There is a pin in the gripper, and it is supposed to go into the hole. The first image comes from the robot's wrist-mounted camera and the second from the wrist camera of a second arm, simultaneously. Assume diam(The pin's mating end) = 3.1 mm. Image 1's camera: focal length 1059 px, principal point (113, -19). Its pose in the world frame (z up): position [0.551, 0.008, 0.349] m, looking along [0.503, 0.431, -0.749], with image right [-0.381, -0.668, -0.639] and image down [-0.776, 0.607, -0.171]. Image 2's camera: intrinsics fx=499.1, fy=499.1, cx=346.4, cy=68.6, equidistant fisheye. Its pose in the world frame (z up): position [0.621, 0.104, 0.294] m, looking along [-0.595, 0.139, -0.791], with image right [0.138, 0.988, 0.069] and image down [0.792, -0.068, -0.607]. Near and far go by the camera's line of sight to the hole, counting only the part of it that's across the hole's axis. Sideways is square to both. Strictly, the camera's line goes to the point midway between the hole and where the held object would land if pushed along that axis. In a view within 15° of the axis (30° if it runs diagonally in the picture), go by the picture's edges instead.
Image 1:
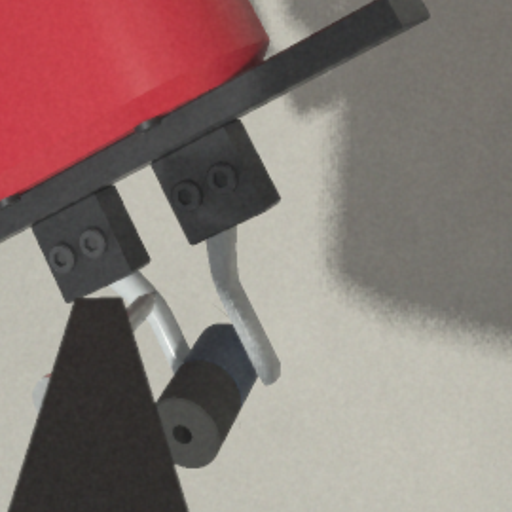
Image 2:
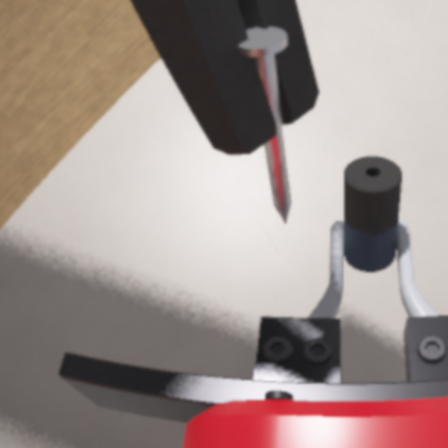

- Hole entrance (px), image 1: (182, 434)
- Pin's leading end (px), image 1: (154, 292)
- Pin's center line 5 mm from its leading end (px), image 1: (142, 306)
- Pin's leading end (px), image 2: (285, 222)
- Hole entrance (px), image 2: (373, 171)
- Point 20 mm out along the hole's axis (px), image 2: (375, 90)
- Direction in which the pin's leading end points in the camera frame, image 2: [0.03, 0.88, 0.48]
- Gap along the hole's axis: 9.2 mm
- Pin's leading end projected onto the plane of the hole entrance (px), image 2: (289, 259)
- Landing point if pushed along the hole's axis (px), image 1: (175, 266)

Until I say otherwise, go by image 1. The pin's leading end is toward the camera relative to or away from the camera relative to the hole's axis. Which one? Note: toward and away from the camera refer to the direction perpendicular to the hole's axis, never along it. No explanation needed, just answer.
Toward

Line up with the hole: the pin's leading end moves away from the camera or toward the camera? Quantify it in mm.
Away, 25.6 mm

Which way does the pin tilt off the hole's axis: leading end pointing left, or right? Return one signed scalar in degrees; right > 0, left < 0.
2

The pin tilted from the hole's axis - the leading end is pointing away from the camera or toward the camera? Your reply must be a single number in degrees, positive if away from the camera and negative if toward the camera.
3
